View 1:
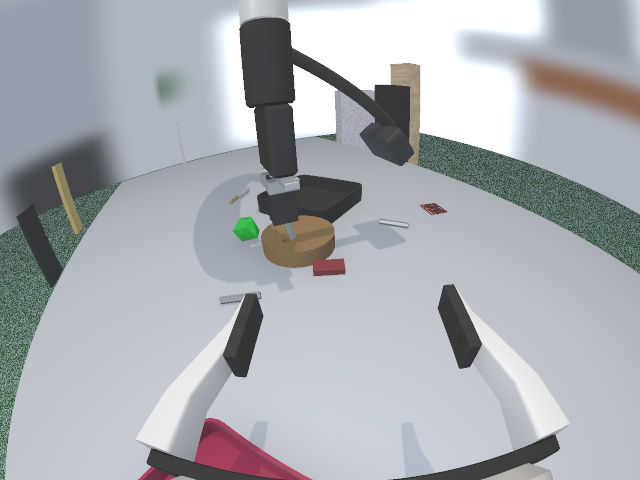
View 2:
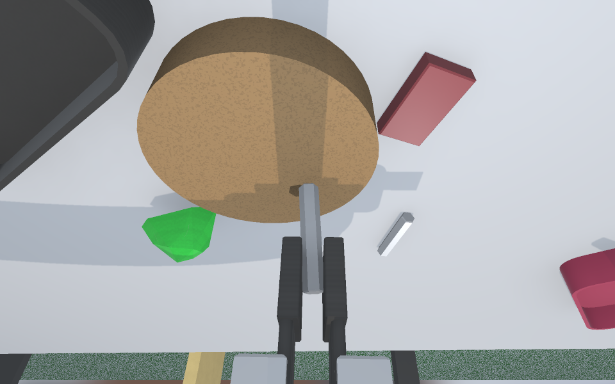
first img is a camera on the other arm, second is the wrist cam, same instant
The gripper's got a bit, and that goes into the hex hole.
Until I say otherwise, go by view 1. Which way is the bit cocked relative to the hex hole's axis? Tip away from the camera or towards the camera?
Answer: Away

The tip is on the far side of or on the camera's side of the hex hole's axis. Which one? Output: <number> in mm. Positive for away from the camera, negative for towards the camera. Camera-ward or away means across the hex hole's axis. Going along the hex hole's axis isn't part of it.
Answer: -2.7

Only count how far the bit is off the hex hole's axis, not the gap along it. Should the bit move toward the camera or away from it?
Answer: away

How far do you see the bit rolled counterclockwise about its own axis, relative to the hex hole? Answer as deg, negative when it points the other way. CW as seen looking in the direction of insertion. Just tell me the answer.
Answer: -18

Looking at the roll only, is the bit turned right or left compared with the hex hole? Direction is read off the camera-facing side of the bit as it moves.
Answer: Left

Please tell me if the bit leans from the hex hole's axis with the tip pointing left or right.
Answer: Right

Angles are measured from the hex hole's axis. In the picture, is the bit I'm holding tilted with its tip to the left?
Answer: No
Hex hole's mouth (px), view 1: [285, 240]
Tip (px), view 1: [292, 238]
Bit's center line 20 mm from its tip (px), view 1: [287, 223]
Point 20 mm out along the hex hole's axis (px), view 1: [283, 225]
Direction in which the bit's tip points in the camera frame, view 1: [0.23, 0.76, 0.61]
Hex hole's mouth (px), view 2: [298, 190]
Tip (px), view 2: [308, 186]
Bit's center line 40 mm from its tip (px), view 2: [313, 290]
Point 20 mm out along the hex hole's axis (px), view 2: [296, 231]
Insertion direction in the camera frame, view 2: [0.02, -0.79, 0.61]
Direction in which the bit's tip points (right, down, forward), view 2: [-0.04, -0.90, 0.43]
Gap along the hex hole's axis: 3.8 mm
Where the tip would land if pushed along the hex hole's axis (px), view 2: [308, 179]
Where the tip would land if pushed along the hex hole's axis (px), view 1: [293, 240]

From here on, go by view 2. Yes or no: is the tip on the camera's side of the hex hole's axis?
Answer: Yes
